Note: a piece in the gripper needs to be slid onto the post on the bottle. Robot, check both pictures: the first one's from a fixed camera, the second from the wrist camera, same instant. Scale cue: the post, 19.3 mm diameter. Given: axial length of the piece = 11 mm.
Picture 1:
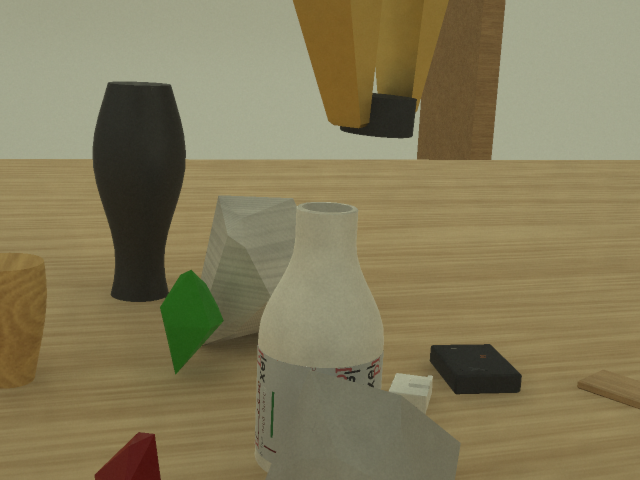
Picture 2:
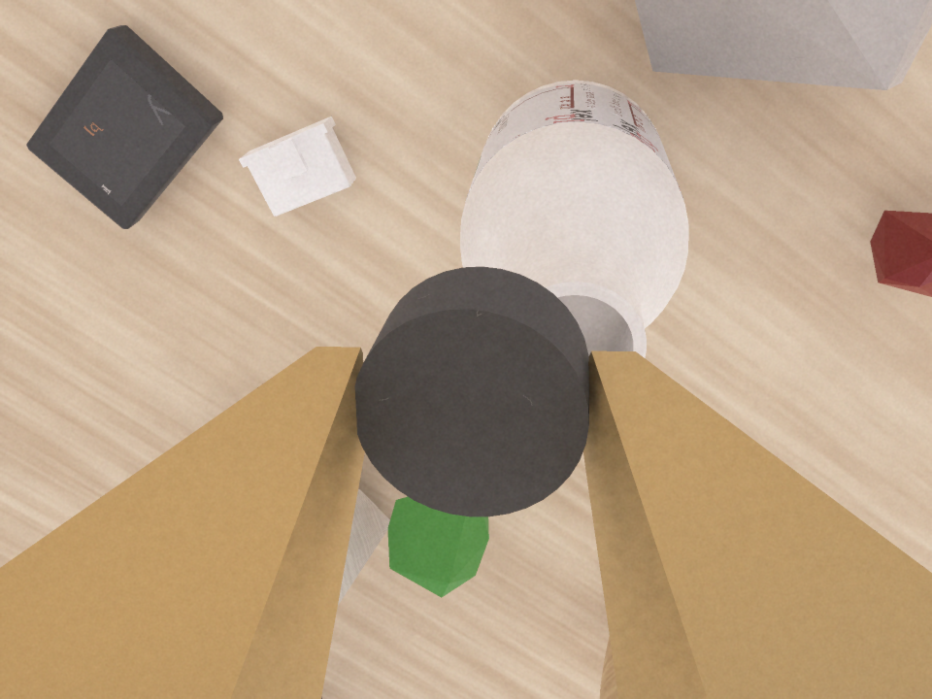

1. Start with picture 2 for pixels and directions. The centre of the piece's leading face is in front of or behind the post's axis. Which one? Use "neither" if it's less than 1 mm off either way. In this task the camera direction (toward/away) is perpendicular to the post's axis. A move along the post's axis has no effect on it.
in front

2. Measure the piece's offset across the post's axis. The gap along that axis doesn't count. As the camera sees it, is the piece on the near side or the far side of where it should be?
the near side

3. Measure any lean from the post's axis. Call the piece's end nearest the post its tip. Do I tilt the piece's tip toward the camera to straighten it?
Yes.

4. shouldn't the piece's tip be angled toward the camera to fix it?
yes
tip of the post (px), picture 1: (327, 207)
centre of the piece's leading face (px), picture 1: (376, 133)
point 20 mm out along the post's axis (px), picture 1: (330, 143)
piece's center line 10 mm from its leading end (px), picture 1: (379, 100)
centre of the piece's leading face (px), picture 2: (482, 365)
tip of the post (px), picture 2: (574, 348)
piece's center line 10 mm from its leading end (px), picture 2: (470, 411)
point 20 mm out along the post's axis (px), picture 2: (575, 429)
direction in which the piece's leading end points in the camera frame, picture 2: [0.13, -0.42, 0.90]
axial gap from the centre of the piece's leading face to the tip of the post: 23.4 mm
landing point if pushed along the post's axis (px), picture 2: (498, 279)
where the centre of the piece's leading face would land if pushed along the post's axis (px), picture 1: (371, 207)

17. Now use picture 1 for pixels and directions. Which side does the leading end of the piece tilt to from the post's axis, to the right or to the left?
left

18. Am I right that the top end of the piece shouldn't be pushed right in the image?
Yes

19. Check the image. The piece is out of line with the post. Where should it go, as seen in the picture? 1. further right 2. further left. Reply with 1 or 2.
2

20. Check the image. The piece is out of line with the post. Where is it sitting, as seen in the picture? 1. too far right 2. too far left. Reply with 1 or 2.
1
